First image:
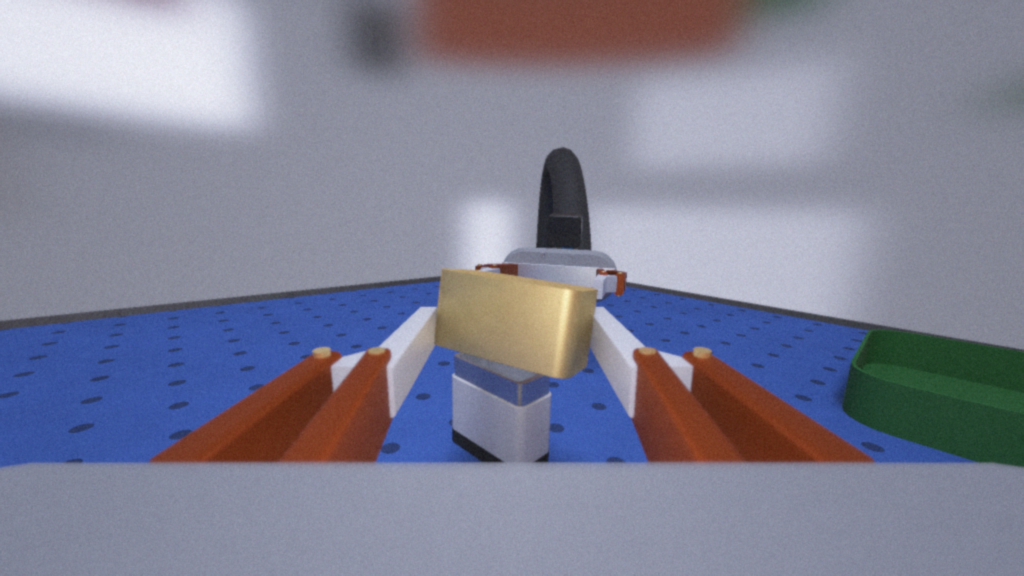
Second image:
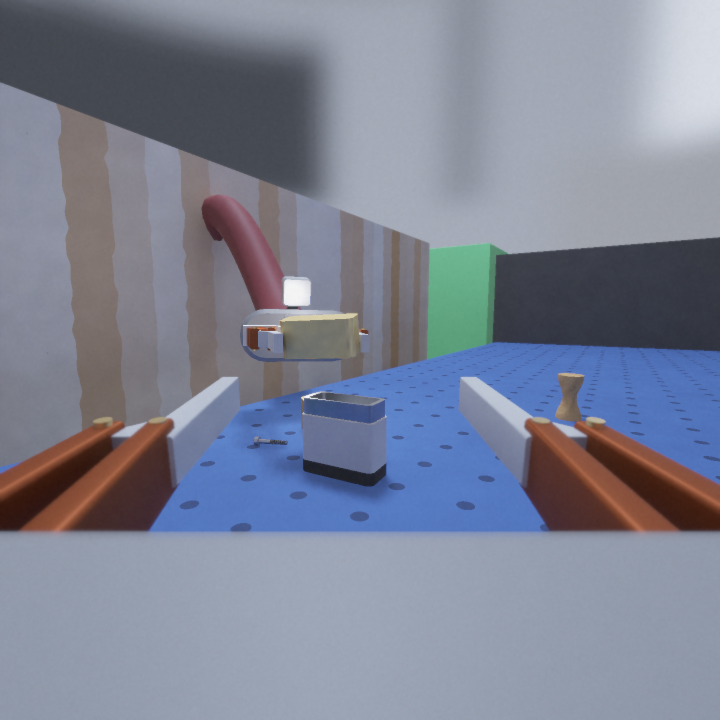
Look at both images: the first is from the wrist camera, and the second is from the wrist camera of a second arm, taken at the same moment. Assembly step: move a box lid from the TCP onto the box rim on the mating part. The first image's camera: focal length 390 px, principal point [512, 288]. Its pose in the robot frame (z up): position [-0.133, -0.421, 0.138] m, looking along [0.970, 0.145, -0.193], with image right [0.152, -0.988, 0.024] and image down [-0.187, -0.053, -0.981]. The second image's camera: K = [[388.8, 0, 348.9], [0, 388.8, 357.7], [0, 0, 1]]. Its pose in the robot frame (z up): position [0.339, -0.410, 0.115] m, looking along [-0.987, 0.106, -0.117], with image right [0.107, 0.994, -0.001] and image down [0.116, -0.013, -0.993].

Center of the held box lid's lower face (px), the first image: [508, 354]
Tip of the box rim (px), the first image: [499, 363]
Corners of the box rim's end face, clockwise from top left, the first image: [451, 354], [483, 345], [552, 371], [521, 385]
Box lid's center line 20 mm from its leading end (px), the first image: [514, 305]
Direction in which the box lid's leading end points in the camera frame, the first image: [-0.12, 0.99, 0.09]
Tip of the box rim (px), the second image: [343, 398]
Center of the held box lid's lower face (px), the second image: [322, 354]
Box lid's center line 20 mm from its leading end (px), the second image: [320, 330]
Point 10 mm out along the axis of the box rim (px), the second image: [343, 384]
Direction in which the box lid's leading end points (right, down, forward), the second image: [0.07, 0.97, 0.24]
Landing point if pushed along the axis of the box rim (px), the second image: [322, 384]
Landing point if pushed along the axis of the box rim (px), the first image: [507, 411]
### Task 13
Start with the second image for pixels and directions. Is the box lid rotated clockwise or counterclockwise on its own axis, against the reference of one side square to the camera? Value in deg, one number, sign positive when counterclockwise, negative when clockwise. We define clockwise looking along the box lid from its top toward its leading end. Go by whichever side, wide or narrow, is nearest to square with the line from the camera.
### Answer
-17.5
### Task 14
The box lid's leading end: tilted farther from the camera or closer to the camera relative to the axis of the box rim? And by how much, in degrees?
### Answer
6.9° farther
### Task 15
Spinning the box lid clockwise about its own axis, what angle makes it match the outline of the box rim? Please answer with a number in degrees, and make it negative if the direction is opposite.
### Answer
16.5
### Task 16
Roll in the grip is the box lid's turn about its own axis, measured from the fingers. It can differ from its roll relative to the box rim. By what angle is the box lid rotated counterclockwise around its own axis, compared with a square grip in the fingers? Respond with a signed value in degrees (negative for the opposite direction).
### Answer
-27.3
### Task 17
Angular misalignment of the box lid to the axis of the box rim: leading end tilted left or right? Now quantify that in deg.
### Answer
4.4° right
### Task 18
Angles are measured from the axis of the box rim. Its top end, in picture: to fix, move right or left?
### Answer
right
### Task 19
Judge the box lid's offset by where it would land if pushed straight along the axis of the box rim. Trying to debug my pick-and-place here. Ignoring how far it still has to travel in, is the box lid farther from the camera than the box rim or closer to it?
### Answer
Farther
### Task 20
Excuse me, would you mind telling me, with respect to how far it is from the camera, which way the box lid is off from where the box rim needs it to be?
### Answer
Too far from the camera
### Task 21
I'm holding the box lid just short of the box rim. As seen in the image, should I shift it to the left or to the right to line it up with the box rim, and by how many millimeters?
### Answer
To the right, 16 mm
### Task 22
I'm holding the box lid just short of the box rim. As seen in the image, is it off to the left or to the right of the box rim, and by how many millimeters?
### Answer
To the left, 16 mm
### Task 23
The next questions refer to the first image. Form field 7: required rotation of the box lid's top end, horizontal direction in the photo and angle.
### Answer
Left, 5.8°
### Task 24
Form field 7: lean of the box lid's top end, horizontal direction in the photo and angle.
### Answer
Right, 5.8°
